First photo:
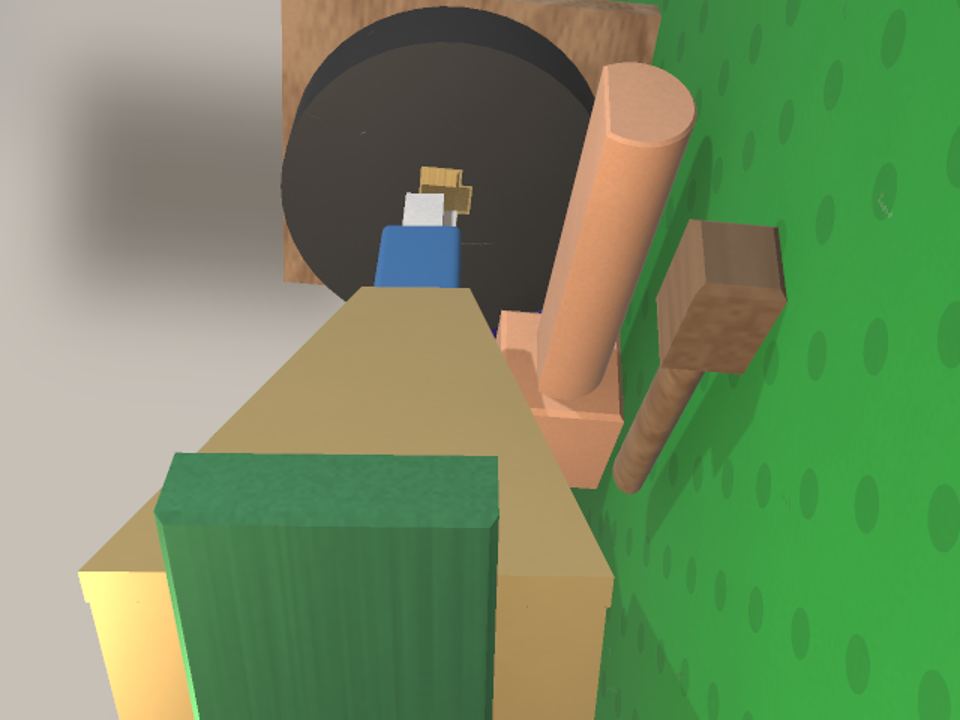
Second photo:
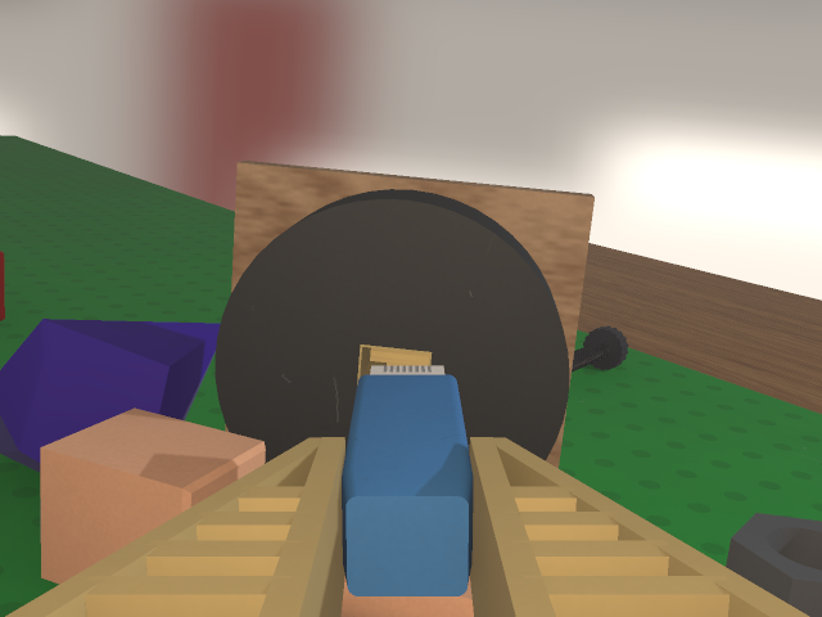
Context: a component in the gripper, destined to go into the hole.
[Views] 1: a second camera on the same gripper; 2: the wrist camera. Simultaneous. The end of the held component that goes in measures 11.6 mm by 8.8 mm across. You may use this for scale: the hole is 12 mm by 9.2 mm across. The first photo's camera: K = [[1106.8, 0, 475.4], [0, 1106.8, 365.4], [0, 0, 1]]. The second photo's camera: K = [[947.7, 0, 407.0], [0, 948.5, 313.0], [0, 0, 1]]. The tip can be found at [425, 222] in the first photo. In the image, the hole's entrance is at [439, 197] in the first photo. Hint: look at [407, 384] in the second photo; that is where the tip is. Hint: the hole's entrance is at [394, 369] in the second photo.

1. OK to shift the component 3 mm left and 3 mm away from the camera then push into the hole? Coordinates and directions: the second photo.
No. Swing the component's back end 5° left, pivoting on its tip. Turn it 5° clockwise, as seen from its back end. Then make that move, and slide it straight in.
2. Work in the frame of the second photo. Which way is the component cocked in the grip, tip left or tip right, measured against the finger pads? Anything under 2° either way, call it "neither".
neither
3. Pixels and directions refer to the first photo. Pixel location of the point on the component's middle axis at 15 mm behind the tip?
[422, 262]
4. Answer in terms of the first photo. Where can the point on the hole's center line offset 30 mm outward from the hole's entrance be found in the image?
[434, 287]
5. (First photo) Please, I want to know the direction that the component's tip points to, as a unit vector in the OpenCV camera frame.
[0.00, -0.56, 0.83]
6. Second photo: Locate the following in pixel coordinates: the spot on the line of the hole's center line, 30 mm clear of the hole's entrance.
[373, 427]
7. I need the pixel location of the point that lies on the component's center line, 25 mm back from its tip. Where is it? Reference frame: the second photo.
[407, 440]
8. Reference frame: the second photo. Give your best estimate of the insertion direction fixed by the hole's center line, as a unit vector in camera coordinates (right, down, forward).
[0.09, -0.23, 0.97]
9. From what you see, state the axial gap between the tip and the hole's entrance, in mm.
15
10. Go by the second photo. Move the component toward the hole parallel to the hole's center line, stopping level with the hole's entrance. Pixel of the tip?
[414, 359]
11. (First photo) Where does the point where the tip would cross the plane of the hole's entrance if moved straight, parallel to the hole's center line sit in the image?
[428, 180]
